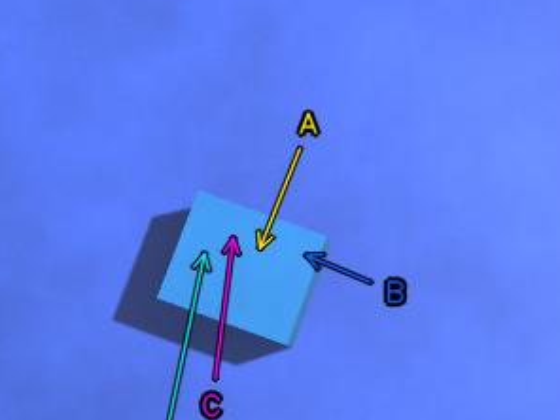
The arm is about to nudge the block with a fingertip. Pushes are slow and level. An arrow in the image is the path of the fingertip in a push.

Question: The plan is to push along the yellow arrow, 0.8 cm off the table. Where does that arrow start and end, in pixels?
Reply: From (300, 148) to (260, 248)

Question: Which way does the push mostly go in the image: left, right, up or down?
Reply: down

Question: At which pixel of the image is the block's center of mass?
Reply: (247, 270)

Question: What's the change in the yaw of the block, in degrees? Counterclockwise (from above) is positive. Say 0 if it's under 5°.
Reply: 0
